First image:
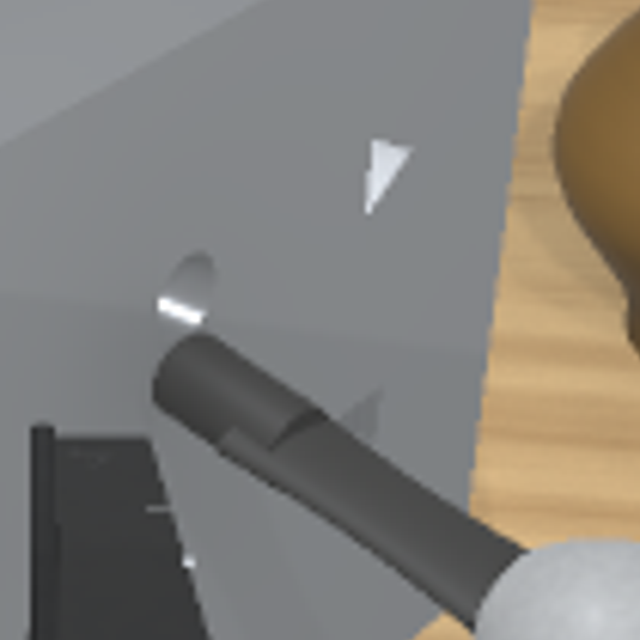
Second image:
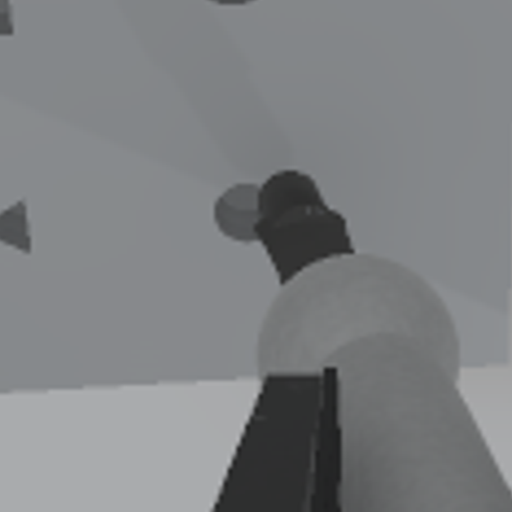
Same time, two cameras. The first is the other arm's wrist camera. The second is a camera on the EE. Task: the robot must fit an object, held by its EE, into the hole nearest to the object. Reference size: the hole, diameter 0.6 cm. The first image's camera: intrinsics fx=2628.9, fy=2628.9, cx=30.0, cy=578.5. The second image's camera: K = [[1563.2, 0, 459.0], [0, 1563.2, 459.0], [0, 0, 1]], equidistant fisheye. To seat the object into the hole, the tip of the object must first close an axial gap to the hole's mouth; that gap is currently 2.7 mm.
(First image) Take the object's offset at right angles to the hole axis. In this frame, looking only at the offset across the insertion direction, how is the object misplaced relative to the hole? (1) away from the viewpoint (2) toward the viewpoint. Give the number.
2

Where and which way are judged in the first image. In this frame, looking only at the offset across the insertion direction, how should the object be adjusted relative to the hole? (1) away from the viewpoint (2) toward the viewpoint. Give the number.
1

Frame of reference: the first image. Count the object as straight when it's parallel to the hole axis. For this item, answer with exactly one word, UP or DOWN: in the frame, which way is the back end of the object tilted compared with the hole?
DOWN

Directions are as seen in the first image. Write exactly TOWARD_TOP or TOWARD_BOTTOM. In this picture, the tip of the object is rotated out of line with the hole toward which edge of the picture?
TOWARD_TOP

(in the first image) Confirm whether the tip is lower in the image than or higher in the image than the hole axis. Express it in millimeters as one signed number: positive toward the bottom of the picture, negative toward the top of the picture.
4.2

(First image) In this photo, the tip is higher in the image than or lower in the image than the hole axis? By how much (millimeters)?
lower, 4.2 mm

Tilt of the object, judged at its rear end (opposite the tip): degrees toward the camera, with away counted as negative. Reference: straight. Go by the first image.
3°
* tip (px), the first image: (182, 370)
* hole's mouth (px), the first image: (187, 297)
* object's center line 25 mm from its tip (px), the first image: (492, 583)
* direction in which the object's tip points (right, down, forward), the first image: [-0.67, -0.52, 0.52]
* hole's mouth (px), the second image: (246, 213)
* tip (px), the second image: (288, 199)
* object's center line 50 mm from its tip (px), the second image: (406, 462)
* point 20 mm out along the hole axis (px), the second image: (244, 319)
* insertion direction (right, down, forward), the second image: [-0.11, -0.56, 0.82]
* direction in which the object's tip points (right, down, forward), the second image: [-0.24, -0.47, 0.85]
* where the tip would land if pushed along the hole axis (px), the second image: (287, 187)
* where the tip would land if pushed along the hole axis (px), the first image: (147, 355)

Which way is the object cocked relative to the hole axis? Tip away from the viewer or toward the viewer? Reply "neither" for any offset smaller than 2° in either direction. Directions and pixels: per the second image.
away
